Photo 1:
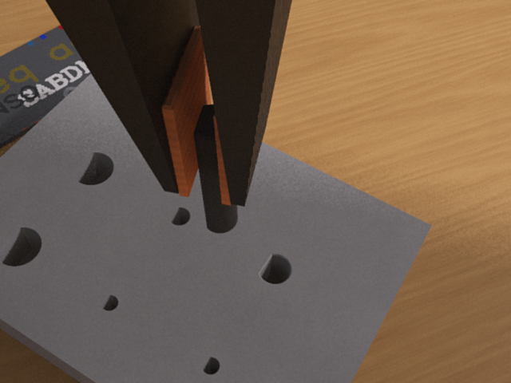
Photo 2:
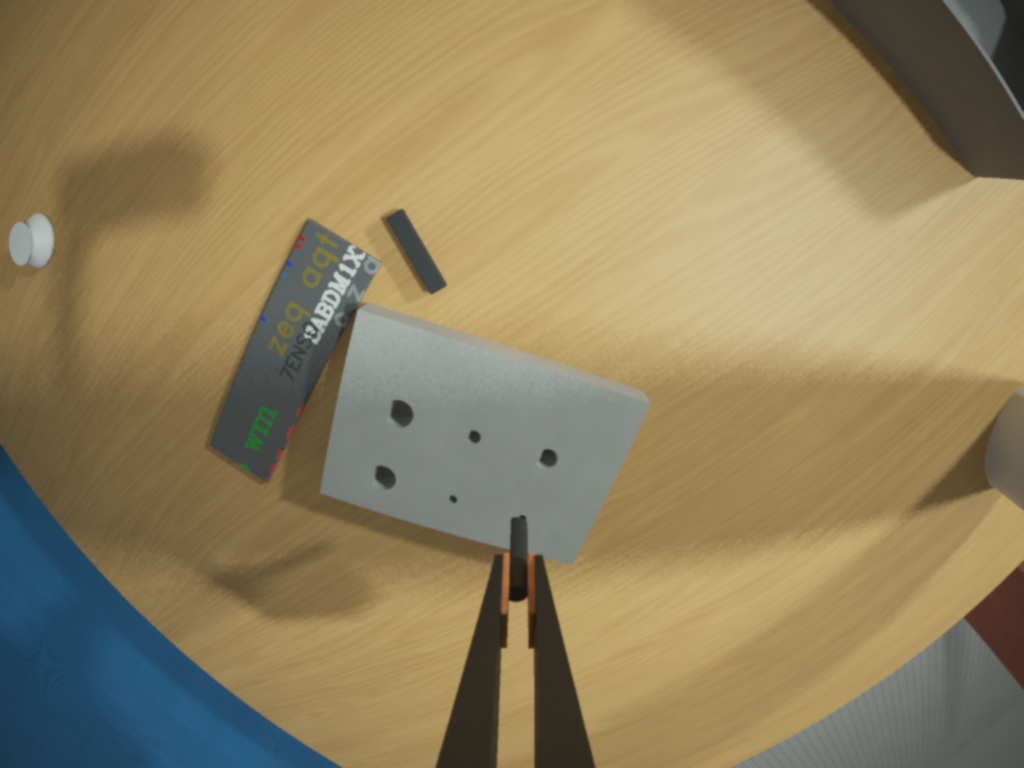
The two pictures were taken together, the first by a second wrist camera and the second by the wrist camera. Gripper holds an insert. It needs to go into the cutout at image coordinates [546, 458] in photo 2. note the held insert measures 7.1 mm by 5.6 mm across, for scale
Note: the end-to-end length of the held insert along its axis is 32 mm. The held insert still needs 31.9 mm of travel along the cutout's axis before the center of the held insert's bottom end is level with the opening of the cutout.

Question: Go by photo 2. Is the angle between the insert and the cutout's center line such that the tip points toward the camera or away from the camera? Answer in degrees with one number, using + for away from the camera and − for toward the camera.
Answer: -3

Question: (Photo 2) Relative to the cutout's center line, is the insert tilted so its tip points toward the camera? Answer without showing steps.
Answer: Yes

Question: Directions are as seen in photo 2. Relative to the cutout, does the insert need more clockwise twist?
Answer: Yes.

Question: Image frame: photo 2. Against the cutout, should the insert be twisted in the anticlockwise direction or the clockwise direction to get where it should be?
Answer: clockwise

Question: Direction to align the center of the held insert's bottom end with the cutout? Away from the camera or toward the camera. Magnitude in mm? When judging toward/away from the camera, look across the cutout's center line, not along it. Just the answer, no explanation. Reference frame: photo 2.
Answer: 6.7 mm toward

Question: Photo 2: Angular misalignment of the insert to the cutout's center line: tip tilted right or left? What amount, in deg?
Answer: 2° right

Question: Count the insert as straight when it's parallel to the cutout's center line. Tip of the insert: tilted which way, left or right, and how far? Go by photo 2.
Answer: 2° to the right
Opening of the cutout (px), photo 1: (274, 268)
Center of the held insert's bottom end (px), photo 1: (220, 218)
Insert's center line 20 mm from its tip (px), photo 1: (214, 164)
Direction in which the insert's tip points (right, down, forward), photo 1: [0.00, 0.52, 0.85]
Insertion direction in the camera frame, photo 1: [-0.04, 0.56, 0.83]
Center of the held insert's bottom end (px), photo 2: (516, 524)
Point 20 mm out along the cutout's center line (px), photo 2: (550, 485)
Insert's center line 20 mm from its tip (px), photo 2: (516, 565)
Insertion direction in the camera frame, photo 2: [-0.01, -0.33, 0.94]
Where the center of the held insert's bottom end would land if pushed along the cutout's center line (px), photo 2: (515, 476)
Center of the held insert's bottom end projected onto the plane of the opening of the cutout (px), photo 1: (221, 286)
